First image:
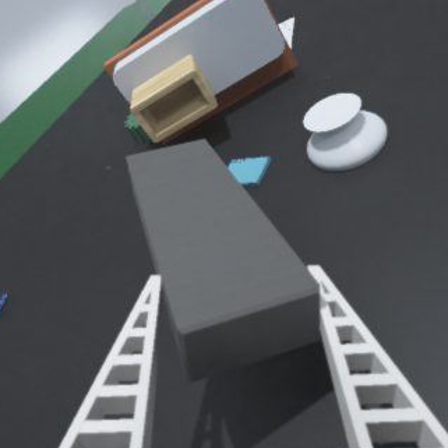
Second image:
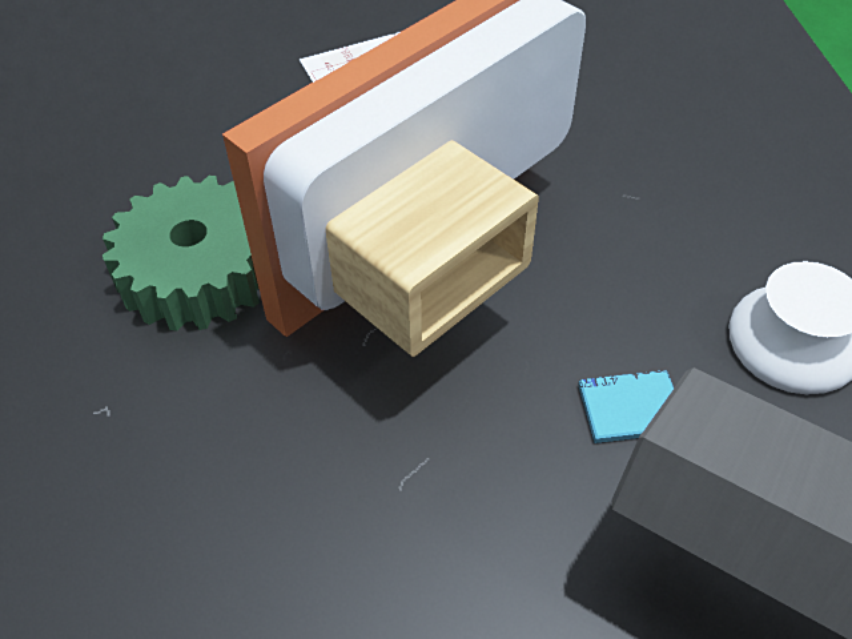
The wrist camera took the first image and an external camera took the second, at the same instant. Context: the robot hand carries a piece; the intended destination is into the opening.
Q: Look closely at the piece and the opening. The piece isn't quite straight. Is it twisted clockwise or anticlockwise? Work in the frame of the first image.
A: clockwise

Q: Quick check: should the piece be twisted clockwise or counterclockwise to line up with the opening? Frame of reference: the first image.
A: counterclockwise

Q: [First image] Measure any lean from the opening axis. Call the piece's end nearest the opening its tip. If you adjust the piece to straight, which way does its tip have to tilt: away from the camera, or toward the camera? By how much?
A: Toward the camera, 6 degrees

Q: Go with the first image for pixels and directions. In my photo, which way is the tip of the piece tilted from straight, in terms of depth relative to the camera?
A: Away from the camera

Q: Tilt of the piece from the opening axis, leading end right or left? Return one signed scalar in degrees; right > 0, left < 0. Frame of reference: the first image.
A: -11

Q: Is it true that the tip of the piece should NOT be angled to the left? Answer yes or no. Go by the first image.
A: yes

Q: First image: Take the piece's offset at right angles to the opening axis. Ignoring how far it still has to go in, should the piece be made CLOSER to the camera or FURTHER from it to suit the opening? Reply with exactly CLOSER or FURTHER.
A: CLOSER

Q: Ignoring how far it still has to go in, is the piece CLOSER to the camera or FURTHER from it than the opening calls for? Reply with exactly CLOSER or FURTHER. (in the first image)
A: FURTHER

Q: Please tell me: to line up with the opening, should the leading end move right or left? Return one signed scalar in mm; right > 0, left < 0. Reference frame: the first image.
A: 5.6

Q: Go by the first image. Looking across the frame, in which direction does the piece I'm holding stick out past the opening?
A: To the left.

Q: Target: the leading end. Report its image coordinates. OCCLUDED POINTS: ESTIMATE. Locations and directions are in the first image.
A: (168, 164)

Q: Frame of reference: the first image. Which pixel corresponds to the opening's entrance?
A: (174, 108)

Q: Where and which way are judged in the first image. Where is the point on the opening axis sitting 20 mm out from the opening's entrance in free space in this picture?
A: (175, 121)

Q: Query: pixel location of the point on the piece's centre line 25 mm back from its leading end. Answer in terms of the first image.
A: (179, 186)

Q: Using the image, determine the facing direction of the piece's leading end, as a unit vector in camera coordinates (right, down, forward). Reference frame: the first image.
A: [-0.26, -0.38, 0.89]

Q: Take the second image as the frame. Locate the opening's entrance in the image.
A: (475, 276)

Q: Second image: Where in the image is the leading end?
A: (650, 432)

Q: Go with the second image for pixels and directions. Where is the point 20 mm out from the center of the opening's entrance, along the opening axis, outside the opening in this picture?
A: (528, 315)

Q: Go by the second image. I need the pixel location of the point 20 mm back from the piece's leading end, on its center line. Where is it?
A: (729, 472)

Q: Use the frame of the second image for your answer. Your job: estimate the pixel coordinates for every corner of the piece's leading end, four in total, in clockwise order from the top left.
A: (686, 370), (660, 428), (611, 500), (639, 437)

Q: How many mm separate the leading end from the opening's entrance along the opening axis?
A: 65.1 mm

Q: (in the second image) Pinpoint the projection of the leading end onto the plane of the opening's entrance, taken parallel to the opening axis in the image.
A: (459, 288)

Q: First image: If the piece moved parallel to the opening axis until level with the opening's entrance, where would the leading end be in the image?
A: (165, 113)
